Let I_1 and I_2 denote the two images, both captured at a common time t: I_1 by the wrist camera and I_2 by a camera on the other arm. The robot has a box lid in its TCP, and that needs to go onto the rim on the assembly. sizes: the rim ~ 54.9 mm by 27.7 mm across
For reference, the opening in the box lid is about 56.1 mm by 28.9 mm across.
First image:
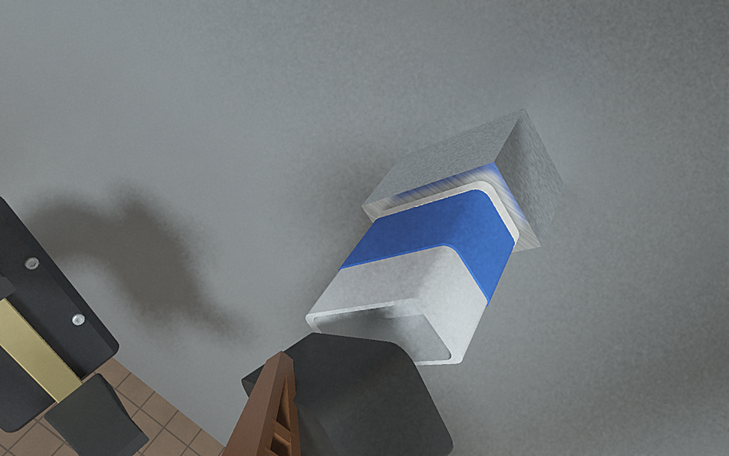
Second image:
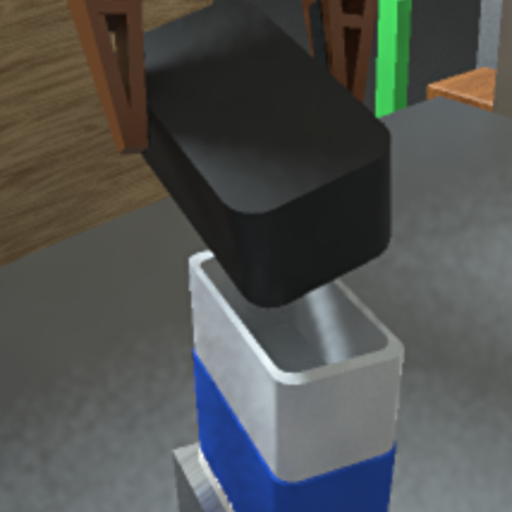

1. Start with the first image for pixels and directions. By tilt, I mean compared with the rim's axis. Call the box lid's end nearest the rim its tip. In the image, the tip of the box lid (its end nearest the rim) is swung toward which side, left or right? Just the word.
right

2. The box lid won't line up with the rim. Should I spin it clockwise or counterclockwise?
Spin it 4.7° clockwise.

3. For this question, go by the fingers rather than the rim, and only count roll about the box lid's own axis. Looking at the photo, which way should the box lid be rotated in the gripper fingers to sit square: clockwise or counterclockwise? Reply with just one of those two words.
clockwise

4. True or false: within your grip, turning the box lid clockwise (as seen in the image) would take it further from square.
False

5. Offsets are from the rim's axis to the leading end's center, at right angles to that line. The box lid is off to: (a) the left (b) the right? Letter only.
b

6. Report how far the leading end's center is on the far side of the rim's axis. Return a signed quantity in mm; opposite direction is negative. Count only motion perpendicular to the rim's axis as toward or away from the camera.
-11

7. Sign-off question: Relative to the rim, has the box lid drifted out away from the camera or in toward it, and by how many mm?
In toward the camera, 11 mm
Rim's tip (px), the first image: (377, 337)
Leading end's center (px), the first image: (372, 384)
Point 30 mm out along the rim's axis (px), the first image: (333, 412)
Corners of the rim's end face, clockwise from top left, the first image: (301, 315), (421, 296), (467, 363), (344, 368)
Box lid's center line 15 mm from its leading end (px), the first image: (331, 416)
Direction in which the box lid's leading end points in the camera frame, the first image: [0.76, -0.44, 0.48]
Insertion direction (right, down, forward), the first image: [0.45, -0.61, 0.65]
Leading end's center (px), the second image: (256, 187)
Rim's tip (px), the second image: (288, 299)
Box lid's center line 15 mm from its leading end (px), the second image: (248, 135)
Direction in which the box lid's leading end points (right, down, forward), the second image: [0.13, 0.53, 0.84]
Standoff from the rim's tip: 21 mm
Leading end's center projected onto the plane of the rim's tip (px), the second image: (258, 275)
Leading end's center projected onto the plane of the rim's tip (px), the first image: (402, 330)

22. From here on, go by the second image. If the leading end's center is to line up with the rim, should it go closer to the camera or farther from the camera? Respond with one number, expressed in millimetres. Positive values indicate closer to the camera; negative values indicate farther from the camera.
10

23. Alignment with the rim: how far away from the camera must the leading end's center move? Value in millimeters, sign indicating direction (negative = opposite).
-10

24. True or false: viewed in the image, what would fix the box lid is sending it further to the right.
True

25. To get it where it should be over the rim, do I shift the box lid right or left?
right
